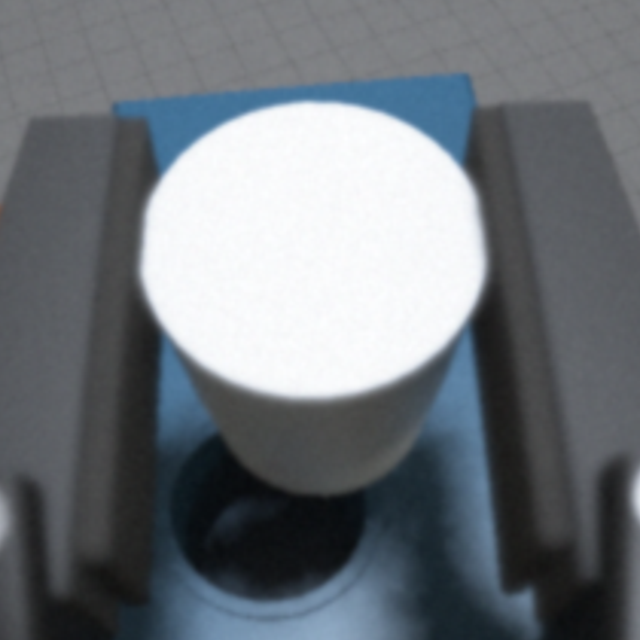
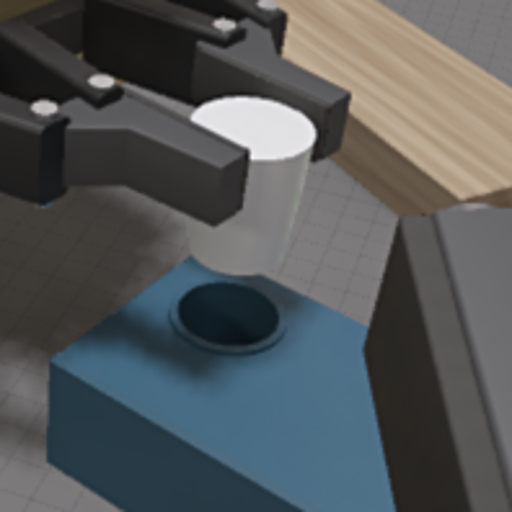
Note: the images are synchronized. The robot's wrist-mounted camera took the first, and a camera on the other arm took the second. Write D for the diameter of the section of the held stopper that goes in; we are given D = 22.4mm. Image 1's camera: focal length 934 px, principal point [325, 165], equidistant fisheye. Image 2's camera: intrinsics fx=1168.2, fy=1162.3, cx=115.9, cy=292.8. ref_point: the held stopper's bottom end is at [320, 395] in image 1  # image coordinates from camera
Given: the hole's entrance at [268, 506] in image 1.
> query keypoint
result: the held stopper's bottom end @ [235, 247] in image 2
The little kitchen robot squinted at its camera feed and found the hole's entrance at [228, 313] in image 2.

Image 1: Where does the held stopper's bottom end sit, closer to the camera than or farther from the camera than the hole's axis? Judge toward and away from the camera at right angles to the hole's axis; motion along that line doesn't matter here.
farther
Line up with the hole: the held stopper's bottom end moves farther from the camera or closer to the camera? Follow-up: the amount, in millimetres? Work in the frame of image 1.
closer, 3.0 mm
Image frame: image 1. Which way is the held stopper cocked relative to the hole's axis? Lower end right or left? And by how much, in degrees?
0°
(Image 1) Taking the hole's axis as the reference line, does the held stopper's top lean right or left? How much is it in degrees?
0°
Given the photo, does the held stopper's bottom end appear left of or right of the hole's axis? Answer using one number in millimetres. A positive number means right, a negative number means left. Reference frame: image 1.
6.8
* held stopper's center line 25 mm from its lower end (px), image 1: [313, 258]
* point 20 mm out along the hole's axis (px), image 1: [254, 446]
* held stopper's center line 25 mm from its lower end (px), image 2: [250, 141]
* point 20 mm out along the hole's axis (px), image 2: [239, 240]
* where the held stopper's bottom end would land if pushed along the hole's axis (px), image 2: [223, 333]
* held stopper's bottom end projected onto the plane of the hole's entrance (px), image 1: [323, 475]
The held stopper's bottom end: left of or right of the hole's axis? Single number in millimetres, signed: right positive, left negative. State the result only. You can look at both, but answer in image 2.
-0.4
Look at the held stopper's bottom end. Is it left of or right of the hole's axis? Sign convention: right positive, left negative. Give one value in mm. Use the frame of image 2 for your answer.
-0.4
